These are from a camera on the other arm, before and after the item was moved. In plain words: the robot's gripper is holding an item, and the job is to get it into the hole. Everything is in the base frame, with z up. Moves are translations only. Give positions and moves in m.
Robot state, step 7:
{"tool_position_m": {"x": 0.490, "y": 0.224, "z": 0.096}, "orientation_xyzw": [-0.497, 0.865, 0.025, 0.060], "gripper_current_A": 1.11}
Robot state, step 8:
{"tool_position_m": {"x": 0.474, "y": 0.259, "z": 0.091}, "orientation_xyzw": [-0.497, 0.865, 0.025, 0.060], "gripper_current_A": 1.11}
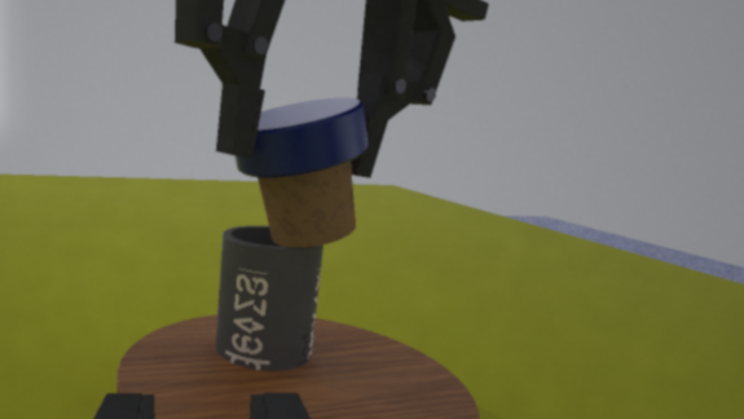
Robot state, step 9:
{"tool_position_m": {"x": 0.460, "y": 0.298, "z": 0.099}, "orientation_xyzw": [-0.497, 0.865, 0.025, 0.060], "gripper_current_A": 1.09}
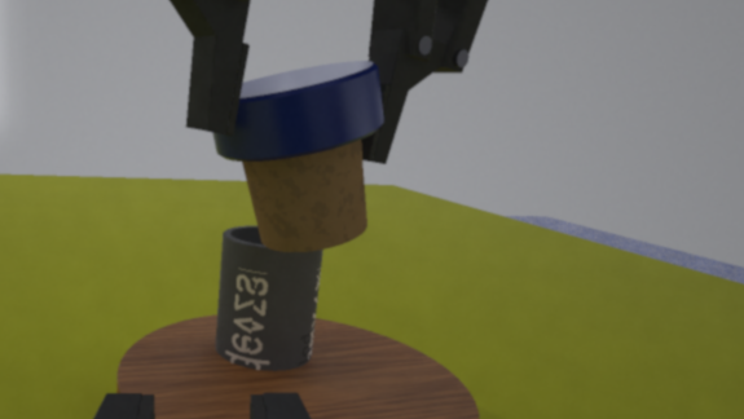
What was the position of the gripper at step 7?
{"x": 0.490, "y": 0.224, "z": 0.096}
